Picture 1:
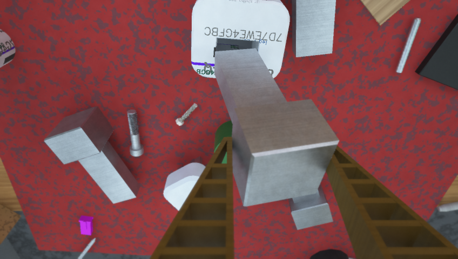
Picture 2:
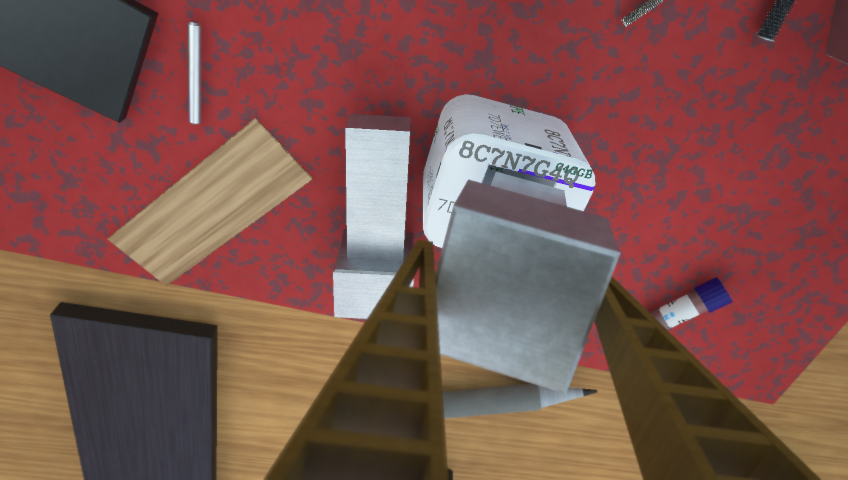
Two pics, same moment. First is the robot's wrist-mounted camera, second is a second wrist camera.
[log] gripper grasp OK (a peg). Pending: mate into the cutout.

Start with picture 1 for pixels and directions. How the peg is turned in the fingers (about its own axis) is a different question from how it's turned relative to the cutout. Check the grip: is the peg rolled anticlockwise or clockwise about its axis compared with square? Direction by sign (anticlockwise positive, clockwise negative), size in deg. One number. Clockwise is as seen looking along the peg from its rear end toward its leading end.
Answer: -3
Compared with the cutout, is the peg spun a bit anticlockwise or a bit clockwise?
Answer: anticlockwise
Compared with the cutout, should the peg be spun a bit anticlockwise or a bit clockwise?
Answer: clockwise
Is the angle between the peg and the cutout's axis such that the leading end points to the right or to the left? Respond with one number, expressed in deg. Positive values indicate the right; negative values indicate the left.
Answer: -13
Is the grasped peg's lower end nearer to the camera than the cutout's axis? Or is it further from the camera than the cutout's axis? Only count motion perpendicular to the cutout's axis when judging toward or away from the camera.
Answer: Further
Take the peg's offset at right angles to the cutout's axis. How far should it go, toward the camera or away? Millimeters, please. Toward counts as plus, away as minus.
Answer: +2 mm
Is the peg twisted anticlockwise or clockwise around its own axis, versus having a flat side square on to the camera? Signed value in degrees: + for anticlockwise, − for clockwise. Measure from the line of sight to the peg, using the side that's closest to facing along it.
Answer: -25
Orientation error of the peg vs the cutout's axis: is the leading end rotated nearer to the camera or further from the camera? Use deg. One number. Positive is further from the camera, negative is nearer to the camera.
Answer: -13
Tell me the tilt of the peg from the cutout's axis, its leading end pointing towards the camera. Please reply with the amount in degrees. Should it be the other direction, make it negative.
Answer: 13
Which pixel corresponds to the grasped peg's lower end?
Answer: x=234, y=61
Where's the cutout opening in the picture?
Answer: x=236, y=53
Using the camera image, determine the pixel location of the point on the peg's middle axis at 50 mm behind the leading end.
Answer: x=259, y=113
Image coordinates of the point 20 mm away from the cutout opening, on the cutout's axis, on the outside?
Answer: x=237, y=64
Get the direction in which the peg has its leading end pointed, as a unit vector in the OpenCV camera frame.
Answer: [-0.23, -0.69, 0.69]
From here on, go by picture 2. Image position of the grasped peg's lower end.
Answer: x=523, y=201
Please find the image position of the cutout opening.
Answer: x=515, y=193
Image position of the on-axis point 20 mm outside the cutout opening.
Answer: x=522, y=219
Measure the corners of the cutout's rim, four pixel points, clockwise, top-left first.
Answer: x=488, y=165, x=556, y=181, x=539, y=219, x=474, y=204
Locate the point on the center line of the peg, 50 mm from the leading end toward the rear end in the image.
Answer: x=518, y=244
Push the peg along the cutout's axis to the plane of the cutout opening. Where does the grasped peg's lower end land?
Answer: x=519, y=189
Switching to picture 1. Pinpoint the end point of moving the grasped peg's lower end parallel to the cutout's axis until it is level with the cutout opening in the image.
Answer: x=234, y=56
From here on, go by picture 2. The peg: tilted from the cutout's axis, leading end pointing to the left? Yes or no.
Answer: No
